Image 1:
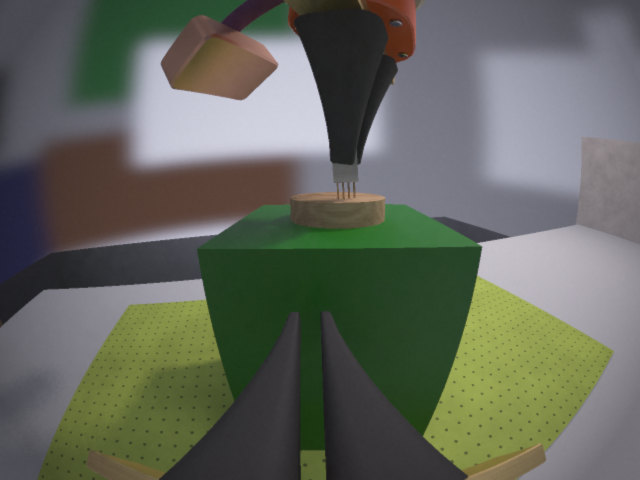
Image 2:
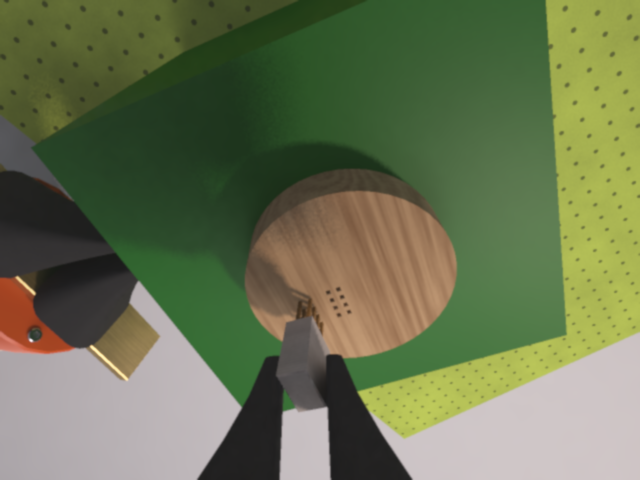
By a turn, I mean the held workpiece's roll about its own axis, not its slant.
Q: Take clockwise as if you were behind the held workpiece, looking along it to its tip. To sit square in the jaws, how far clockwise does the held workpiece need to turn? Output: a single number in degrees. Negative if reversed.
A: 20
